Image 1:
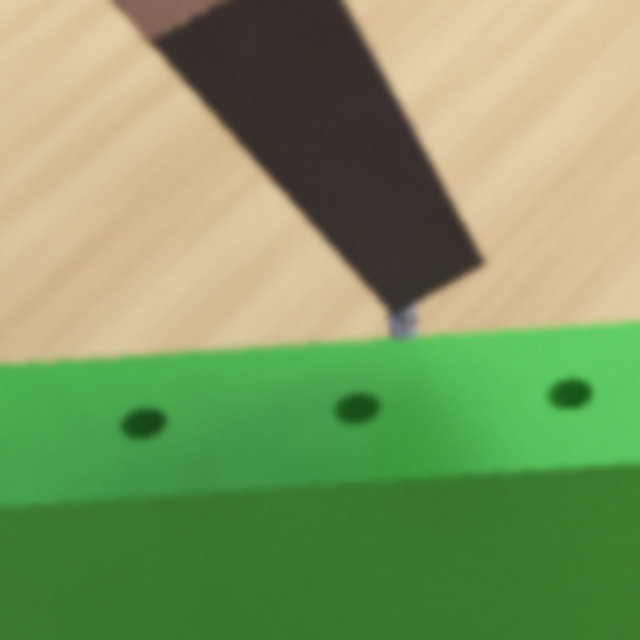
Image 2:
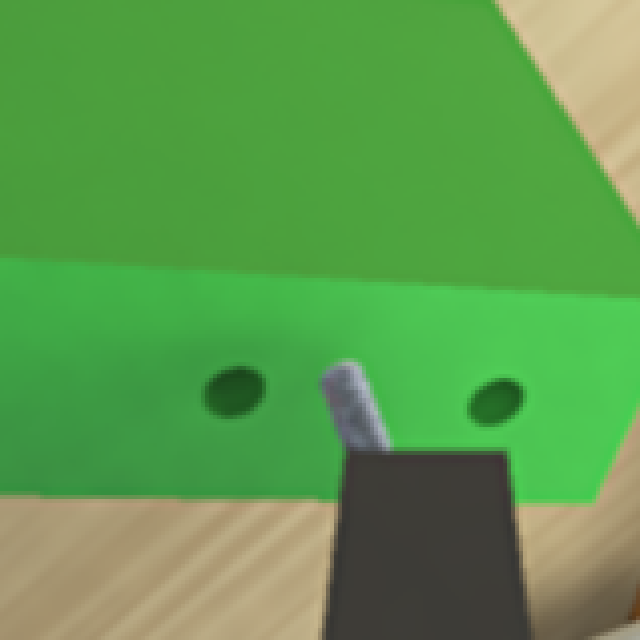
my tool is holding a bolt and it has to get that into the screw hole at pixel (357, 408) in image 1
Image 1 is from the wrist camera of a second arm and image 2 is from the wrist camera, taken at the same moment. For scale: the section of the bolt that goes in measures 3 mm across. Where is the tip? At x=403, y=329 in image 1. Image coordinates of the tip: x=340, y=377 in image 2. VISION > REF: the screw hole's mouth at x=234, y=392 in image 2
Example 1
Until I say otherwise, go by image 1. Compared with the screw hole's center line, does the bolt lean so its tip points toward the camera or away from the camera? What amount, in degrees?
Hard to tell from this view: somewhere between 4° away and 35° away. I'd look again from closer, or from another side.

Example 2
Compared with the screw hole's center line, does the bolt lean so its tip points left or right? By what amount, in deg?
Can't tell exactly from this view: probably between 12° left and 18° right. I'd look again from closer, or from another side.

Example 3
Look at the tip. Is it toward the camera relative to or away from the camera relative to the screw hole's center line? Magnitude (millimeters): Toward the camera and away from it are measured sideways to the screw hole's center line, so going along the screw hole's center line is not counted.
away, 5 mm
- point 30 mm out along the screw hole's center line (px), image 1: x=312, y=152
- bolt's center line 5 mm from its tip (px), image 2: x=362, y=435
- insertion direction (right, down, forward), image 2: [-0.31, -0.71, 0.63]
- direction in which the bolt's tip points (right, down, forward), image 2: [-0.30, -0.80, 0.52]
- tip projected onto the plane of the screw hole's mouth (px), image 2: x=320, y=332
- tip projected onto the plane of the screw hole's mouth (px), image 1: x=409, y=366

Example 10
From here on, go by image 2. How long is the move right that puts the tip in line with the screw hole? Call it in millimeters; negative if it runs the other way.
-7

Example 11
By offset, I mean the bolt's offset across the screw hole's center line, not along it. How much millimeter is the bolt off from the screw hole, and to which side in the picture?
7 mm to the right
